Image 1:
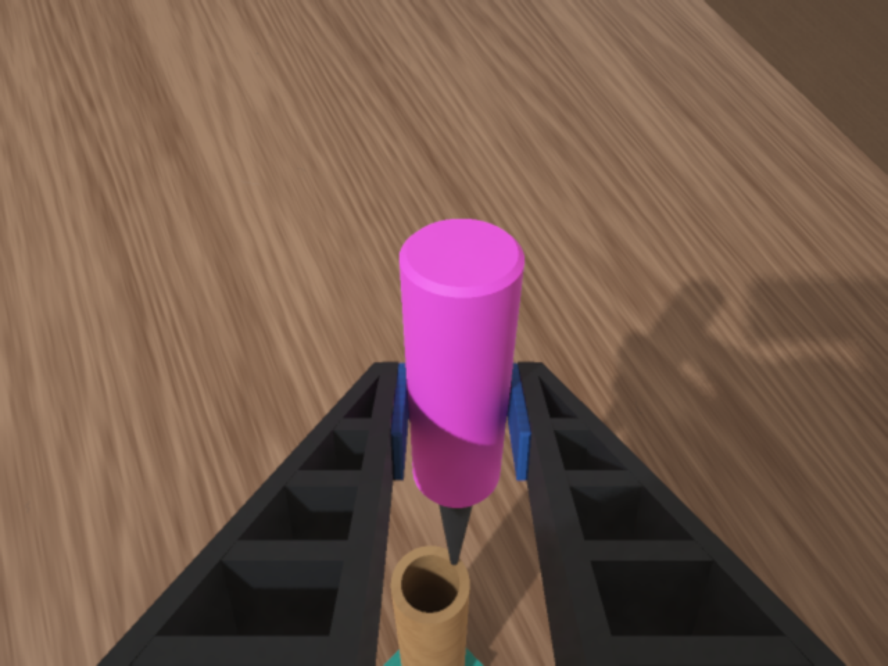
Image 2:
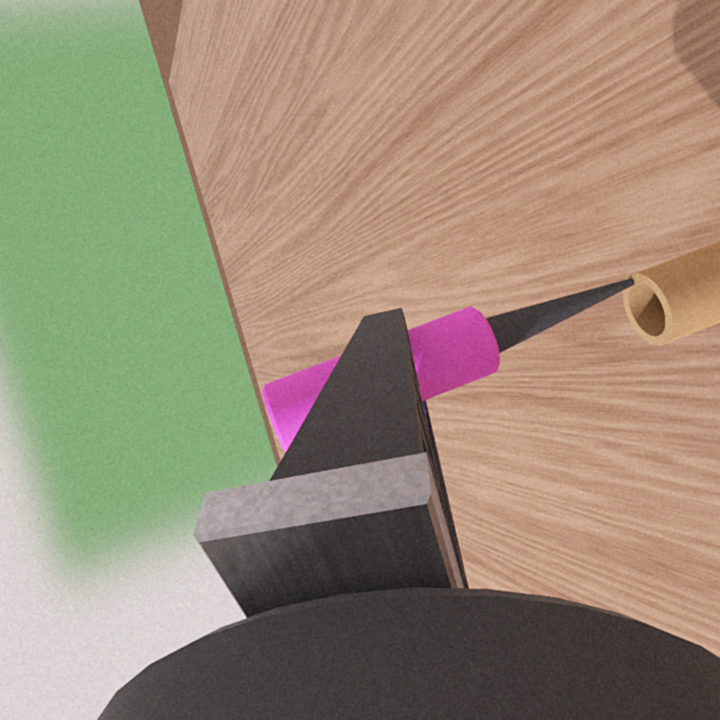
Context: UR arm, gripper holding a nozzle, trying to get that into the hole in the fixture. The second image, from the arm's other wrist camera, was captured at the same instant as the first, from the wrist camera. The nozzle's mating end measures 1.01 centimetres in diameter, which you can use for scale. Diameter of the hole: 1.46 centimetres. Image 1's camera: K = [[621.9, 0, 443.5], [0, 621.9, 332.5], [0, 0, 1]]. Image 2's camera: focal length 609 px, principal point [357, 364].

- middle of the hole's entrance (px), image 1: [430, 583]
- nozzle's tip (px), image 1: [454, 561]
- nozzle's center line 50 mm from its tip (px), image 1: [457, 446]
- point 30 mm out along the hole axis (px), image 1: [428, 522]
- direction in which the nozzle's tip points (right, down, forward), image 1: [0.00, 0.71, 0.70]
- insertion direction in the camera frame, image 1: [0.00, 0.71, 0.70]
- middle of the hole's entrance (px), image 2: [646, 309]
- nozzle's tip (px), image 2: [632, 281]
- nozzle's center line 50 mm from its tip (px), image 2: [453, 350]
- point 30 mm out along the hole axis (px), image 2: [539, 351]
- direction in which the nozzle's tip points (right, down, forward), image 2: [0.93, -0.36, 0.07]
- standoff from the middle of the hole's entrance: 0.2 mm
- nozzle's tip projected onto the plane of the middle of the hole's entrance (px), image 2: [632, 281]
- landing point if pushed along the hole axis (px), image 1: [454, 562]

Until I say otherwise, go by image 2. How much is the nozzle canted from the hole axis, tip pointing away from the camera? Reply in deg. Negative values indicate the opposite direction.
0

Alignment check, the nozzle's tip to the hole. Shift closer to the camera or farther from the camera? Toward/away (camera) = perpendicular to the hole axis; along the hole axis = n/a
closer

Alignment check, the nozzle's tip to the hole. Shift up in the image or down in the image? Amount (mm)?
down, 8.1 mm

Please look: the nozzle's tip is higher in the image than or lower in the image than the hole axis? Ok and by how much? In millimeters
higher, 8.1 mm

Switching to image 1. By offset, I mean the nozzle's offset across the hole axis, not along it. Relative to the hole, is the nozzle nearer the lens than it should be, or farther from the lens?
Farther

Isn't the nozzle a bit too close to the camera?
No
